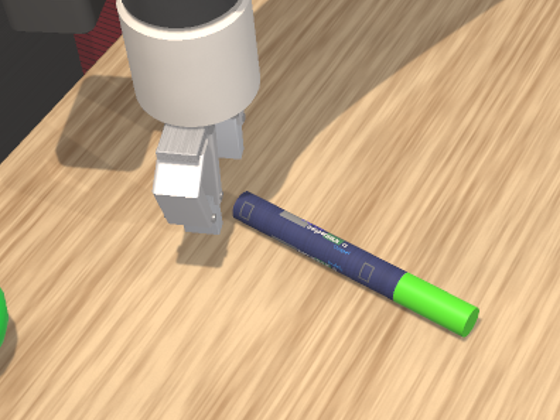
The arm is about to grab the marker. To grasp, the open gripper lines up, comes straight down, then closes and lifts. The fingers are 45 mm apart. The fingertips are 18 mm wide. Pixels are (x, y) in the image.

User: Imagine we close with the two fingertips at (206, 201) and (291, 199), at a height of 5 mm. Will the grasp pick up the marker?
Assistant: No
